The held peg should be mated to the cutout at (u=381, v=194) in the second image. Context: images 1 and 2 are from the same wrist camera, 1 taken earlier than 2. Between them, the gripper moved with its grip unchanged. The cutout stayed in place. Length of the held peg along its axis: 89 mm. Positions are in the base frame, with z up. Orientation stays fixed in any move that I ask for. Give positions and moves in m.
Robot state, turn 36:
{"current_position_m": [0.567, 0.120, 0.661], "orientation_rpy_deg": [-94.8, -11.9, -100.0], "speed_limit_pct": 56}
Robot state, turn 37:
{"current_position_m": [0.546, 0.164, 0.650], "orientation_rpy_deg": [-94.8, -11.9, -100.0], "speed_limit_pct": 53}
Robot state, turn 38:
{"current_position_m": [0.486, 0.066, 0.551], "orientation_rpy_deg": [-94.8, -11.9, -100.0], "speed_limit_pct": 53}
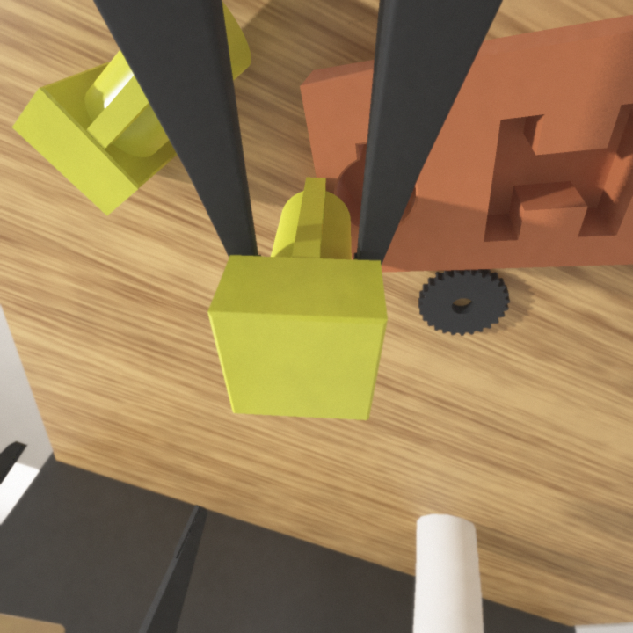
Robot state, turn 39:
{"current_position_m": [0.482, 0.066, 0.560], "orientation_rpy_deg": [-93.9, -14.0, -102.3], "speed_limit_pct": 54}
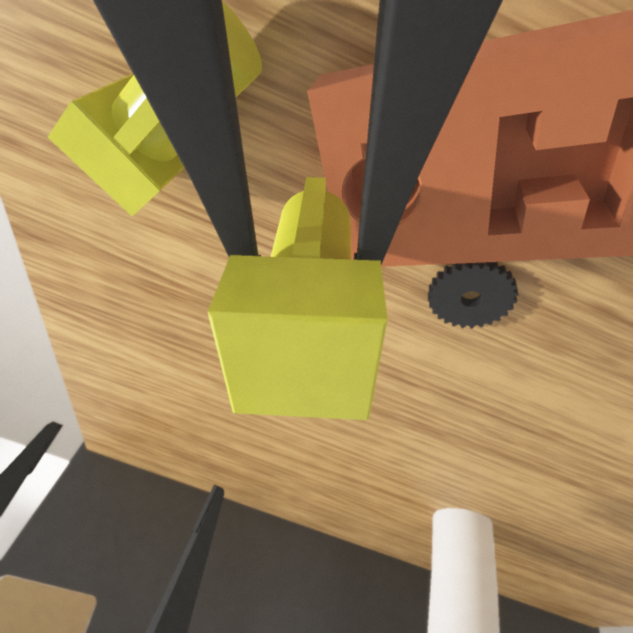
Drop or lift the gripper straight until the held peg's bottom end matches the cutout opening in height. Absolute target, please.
[0.482, 0.066, 0.547]

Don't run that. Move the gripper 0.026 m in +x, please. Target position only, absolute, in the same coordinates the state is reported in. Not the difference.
[0.508, 0.066, 0.560]
